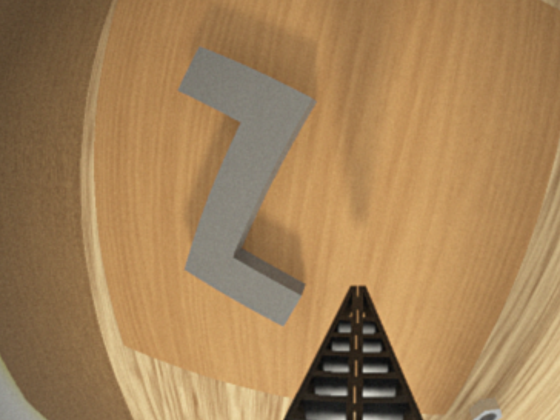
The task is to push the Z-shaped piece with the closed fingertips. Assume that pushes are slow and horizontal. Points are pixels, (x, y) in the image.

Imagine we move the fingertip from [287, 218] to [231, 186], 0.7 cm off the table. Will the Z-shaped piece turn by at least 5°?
No.
